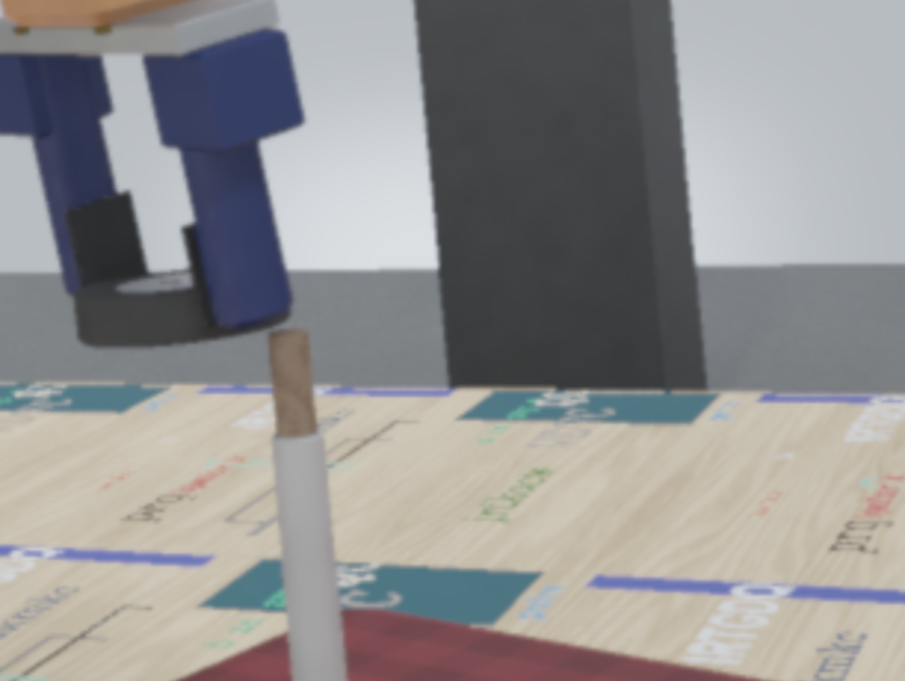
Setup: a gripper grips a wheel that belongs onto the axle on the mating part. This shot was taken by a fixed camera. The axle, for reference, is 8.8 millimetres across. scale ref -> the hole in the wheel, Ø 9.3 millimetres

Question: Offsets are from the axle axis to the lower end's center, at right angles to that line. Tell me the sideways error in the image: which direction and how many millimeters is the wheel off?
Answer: Left, 21 mm
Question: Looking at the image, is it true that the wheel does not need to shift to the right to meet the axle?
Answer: No
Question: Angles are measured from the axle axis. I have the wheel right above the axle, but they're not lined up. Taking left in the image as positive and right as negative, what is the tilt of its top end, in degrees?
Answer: 2°
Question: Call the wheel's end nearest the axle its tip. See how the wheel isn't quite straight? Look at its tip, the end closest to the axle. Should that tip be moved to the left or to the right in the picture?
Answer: Left
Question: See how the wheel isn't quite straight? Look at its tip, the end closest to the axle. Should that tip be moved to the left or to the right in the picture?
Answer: Left
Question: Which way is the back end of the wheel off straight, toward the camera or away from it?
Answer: Away from the camera, by 3°.
